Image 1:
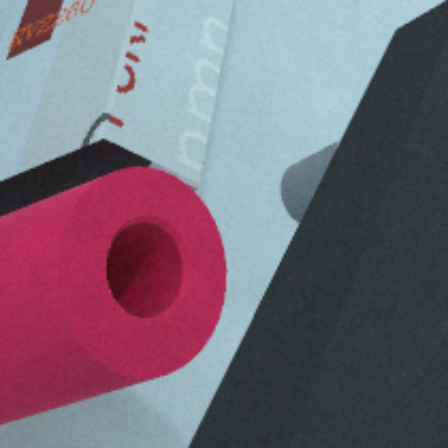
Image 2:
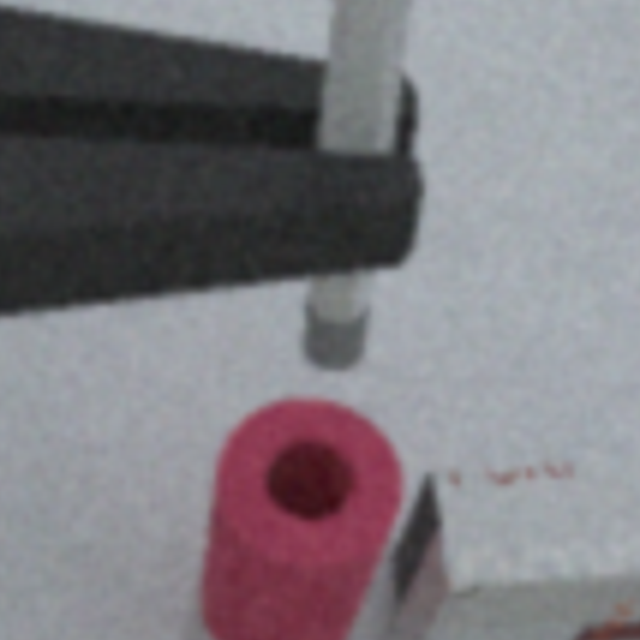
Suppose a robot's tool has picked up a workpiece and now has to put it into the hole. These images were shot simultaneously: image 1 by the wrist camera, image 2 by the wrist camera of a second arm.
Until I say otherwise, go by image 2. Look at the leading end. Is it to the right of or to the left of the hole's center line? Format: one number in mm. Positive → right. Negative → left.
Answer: -1.3

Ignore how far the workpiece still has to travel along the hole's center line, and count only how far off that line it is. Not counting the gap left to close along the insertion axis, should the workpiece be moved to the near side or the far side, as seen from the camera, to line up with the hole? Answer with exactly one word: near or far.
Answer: near

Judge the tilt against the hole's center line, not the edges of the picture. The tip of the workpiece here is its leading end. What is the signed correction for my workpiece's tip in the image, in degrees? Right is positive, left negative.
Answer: -5.4°

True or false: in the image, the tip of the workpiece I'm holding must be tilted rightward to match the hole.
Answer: False

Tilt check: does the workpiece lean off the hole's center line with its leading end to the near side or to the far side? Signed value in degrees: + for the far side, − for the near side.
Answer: -10.1

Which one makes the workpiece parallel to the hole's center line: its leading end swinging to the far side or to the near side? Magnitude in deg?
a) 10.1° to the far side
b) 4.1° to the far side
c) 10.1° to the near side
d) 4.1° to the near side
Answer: a
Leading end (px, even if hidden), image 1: (302, 196)
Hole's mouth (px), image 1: (150, 267)
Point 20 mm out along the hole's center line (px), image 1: (266, 226)
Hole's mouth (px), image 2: (309, 479)
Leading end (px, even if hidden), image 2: (332, 354)
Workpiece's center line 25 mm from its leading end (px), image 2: (348, 209)
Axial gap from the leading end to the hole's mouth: 29.0 mm
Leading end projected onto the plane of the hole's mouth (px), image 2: (306, 456)
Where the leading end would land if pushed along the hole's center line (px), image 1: (127, 258)

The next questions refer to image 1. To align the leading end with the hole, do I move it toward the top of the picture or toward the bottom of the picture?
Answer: Down

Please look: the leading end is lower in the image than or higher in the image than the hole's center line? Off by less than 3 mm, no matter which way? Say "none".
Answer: none
